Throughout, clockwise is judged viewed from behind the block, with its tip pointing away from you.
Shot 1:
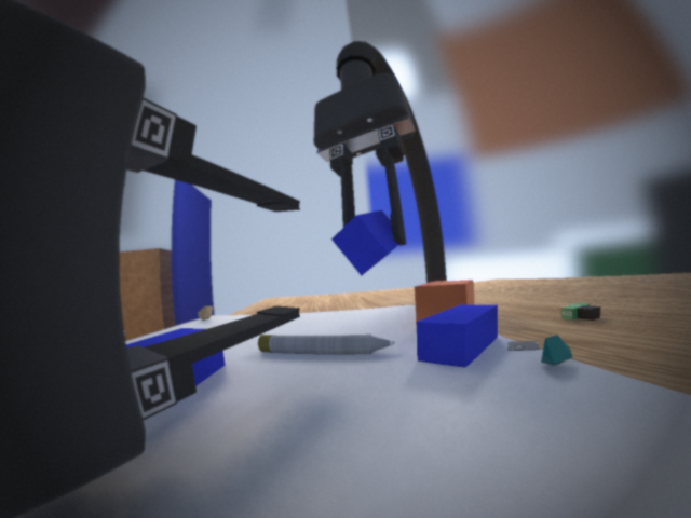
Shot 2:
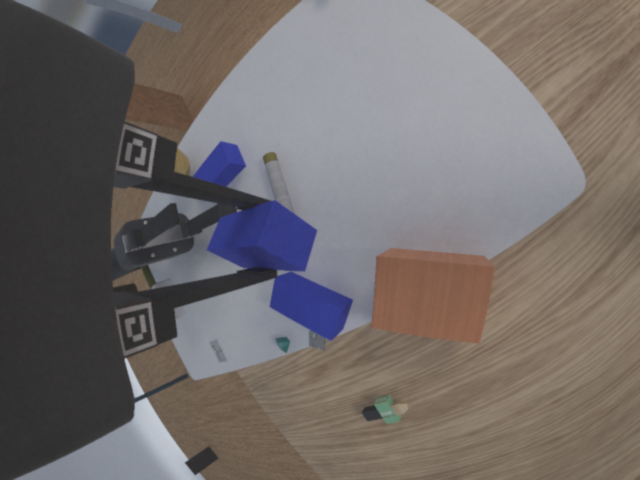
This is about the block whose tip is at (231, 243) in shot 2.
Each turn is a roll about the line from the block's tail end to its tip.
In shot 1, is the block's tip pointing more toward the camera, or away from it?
Toward
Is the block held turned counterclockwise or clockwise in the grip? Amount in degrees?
26 degrees clockwise
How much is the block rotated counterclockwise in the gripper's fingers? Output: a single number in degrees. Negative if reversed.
-26
